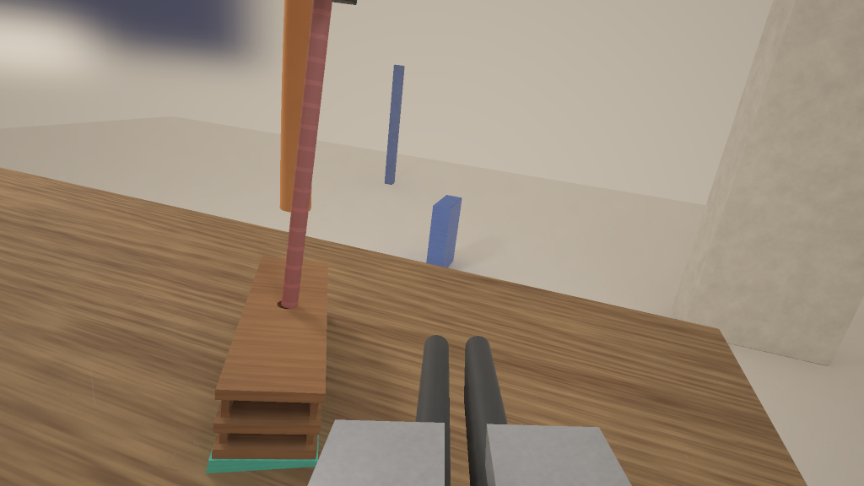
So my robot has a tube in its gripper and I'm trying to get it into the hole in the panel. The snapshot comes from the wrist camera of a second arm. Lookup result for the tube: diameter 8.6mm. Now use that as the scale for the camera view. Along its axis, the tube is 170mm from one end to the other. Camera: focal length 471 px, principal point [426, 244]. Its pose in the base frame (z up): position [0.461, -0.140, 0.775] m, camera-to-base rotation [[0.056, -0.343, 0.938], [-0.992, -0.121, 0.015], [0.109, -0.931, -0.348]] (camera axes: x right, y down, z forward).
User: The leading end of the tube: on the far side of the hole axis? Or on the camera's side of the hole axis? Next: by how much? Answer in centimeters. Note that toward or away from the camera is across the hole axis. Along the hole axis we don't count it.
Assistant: camera's side, 0.1 cm

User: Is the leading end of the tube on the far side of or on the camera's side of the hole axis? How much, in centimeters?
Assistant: camera's side, 0.1 cm

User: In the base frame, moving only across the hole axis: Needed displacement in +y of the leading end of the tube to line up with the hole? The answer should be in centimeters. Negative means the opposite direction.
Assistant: 0.2

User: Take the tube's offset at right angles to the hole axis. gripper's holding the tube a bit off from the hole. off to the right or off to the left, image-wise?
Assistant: to the right

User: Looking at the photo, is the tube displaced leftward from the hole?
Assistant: No

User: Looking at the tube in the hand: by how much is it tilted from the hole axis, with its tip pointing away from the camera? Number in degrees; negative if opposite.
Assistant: -5

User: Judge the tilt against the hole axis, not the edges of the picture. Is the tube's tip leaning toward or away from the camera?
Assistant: It's leaning toward the camera.

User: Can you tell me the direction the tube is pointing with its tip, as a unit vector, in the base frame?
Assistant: [-0.10, 0.06, -0.99]

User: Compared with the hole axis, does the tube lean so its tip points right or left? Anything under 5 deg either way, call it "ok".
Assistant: ok

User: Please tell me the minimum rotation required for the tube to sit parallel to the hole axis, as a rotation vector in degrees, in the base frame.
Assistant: [1, -4, 0]
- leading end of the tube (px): [289, 304]
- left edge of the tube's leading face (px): [281, 304]
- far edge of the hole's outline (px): [286, 300]
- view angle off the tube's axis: 66 deg

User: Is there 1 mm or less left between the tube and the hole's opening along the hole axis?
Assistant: yes
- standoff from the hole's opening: 0.1 cm
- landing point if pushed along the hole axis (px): [289, 305]
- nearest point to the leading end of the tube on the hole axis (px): [285, 303]
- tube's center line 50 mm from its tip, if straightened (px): [299, 217]
